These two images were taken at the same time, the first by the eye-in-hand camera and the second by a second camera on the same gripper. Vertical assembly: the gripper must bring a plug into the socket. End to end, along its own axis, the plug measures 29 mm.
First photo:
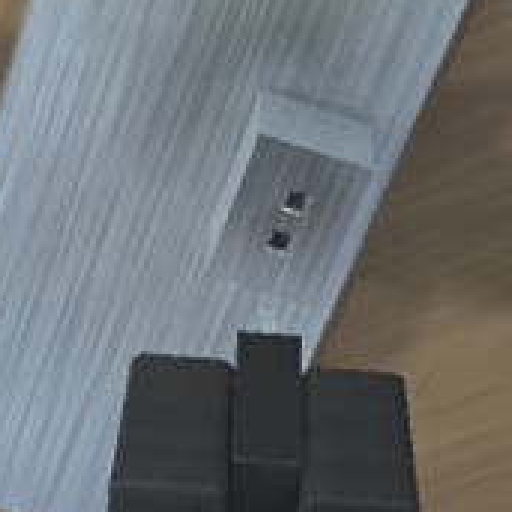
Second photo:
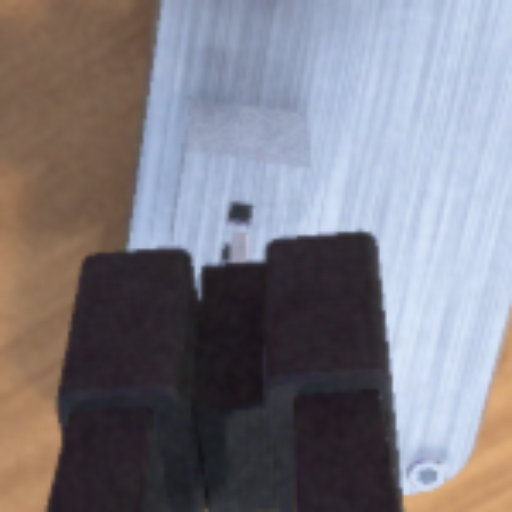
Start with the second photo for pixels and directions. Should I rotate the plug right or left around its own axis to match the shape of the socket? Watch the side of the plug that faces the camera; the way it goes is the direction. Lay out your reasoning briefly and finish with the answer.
Across its leading end, its midline runs from (235, 262) to (251, 261)
Matched to the socket, that would run from (235, 261) to (251, 263)
So it's rolled about 15° left
So: Right
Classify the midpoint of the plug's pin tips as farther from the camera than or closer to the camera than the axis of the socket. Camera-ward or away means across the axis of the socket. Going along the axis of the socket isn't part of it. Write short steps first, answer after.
The second photo: leading end at (243, 262), socket at (235, 234)
The first photo: leading end at (266, 335), socket at (288, 222)
Let g be the gap along the axis, d the offset away from the second photo's camera, and s the offset to the right in the second photo
s ≈ 0.9 mm
In the second photo it looks 2.6 mm out along the axis: 0.54 g + 0.84 d = 2.6
In the first photo it looks 11.4 mm out along the axis: 0.46 g - 0.87 d - 0.2 s = 11.4
Solving: g = 14.0 mm, d = -5.9 mm
So: Closer
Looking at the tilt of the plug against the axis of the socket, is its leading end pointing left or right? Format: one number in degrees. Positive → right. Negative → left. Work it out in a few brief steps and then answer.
Leading end at (243, 262)
20 mm back along its center line: (240, 394)
If it were straight, that would be at (240, 394)
The difference has a component of 0.0 px right
At about 11.97 px/mm, that's 0.0 / 11.97 = 0.0 mm
Its tail end leans asin(0.0 / 20) = 0° that way
So: 0
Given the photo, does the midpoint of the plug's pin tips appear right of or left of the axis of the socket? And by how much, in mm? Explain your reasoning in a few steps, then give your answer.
Leading end at (243, 262), socket at (235, 234)
Gap along the axis ≈ 14.1 mm
Pushed straight in, it lands at (245, 185)
Its miss has a component of 8.5 px right
Scale that way ≈ 9.74 px/mm
Offset = 8.5 / 9.74 = 0.9 mm
So: Right, 0.9 mm
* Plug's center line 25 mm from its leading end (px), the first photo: (261, 488)
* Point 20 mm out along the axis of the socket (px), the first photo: (287, 319)
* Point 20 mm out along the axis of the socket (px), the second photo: (231, 350)
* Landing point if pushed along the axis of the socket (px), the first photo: (268, 267)
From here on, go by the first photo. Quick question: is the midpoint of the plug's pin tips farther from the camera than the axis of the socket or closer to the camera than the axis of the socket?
Farther
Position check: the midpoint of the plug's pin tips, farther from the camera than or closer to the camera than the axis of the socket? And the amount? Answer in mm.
Farther, 5.6 mm
